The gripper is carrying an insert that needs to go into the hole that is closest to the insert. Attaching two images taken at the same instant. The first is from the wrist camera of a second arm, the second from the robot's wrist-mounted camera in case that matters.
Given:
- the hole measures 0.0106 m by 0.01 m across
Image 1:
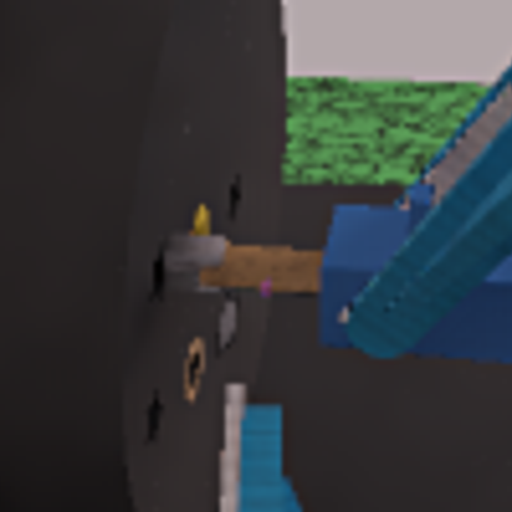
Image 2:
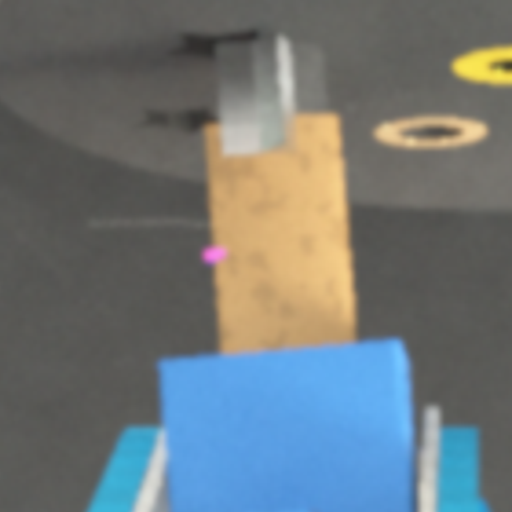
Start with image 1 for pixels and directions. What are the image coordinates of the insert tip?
[167, 260]
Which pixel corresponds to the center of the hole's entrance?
[159, 275]
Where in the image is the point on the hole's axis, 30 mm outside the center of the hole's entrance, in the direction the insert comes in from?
[347, 297]
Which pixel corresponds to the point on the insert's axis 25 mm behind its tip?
[324, 273]
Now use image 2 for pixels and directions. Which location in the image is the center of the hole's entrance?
[224, 46]
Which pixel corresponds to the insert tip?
[265, 48]
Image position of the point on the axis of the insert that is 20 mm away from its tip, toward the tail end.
[284, 289]
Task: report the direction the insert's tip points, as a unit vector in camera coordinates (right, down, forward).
[-0.09, -0.99, 0.10]
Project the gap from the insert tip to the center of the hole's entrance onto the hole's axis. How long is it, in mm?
0.4 mm
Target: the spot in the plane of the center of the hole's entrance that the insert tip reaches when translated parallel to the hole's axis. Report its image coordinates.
[265, 43]
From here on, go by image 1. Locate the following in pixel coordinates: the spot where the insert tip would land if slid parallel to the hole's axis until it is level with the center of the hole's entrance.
[165, 260]
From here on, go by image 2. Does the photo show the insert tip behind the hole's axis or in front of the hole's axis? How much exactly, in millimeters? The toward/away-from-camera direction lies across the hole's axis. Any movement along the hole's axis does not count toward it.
in front, 1.0 mm
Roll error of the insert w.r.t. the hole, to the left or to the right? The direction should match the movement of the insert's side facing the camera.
left
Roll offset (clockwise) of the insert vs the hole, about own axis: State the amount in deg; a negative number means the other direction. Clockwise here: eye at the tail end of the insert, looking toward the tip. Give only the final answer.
-18
